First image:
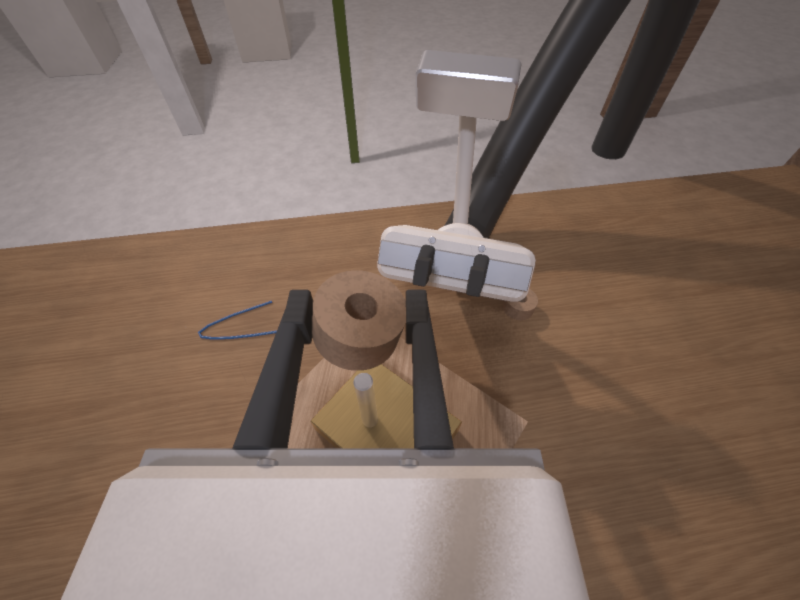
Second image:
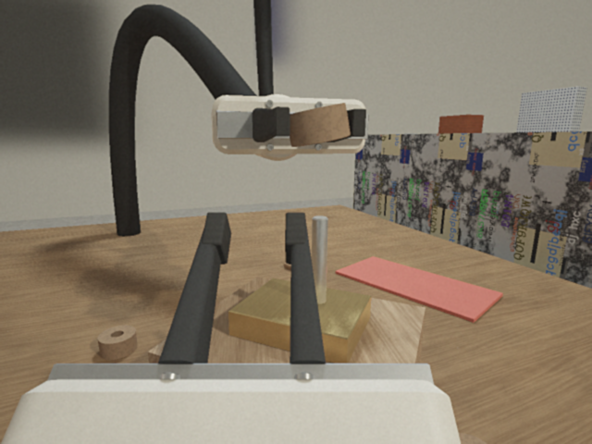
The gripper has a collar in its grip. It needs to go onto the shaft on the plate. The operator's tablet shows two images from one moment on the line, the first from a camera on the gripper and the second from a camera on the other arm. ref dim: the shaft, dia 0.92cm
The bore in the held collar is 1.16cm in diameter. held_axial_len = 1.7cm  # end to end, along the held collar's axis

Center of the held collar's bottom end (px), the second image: (320, 140)
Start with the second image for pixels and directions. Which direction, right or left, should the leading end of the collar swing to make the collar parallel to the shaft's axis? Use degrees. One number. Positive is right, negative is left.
-11
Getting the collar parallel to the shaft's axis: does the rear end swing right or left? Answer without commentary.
Right
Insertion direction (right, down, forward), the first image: [0.00, 0.61, 0.79]
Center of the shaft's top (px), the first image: (363, 381)
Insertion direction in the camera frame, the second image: [0.00, 0.97, 0.23]
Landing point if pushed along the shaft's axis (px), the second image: (319, 217)
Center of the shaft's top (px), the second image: (320, 217)
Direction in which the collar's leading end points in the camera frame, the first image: [-0.21, 0.59, 0.78]
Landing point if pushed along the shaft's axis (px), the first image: (364, 380)
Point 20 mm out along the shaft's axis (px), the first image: (359, 360)
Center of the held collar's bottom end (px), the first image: (356, 331)
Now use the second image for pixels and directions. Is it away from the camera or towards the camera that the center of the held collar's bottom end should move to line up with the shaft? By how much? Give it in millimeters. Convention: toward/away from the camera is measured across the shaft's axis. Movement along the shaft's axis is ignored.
0 mm
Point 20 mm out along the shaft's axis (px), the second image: (320, 182)
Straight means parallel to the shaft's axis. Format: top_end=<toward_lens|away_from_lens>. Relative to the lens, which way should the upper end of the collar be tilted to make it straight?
top_end=away_from_lens
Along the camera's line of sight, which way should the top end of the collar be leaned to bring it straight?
Away from the camera
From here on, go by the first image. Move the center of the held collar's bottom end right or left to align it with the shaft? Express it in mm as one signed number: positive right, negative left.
-1
